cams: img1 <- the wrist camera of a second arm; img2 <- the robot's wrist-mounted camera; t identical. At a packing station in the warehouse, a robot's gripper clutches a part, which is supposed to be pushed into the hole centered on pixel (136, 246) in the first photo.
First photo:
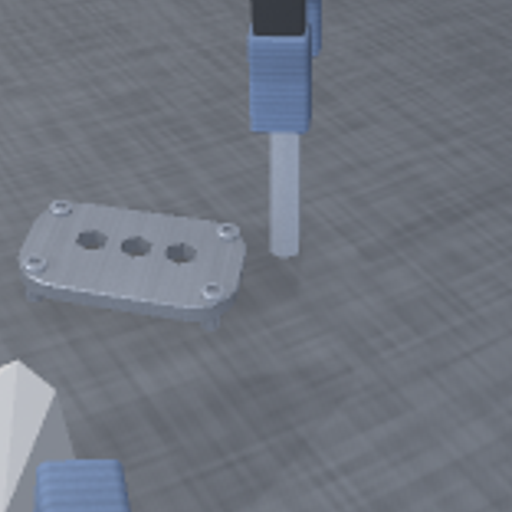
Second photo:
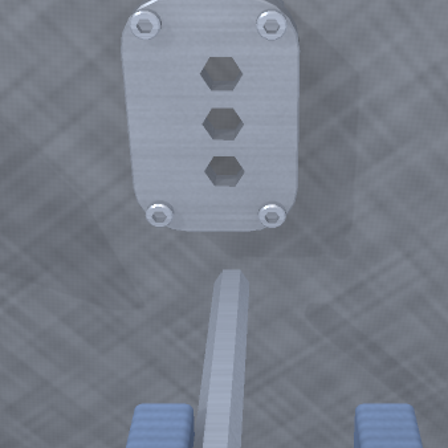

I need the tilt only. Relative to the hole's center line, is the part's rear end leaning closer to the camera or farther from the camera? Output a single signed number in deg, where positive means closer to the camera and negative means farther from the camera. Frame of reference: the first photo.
-1

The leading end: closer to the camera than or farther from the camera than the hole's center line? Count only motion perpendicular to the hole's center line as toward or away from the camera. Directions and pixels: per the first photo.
Closer

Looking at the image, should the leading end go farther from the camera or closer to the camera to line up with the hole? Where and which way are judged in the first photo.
Farther
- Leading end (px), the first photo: (285, 250)
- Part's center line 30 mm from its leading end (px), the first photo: (285, 145)
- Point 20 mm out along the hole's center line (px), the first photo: (139, 181)
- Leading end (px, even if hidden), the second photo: (232, 281)
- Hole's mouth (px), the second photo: (223, 124)
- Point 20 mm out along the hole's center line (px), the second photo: (214, 179)
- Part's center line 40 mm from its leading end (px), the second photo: (218, 426)
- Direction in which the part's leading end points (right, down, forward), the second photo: [0.00, -0.30, 0.95]
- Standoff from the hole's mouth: 4 mm
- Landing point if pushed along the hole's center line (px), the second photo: (233, 268)
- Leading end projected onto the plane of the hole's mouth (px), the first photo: (283, 264)
